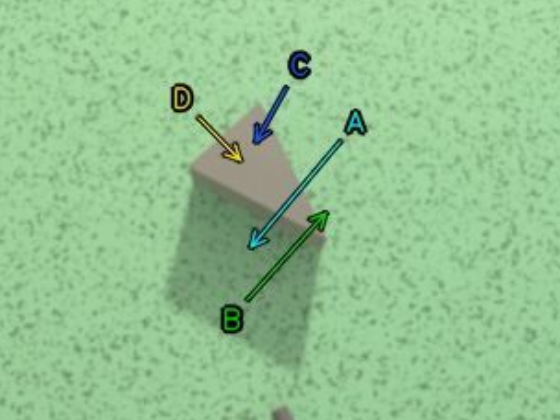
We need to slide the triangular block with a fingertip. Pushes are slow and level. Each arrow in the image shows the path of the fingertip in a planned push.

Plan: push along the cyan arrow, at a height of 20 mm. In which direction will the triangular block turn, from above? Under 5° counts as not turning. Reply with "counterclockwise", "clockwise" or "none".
clockwise
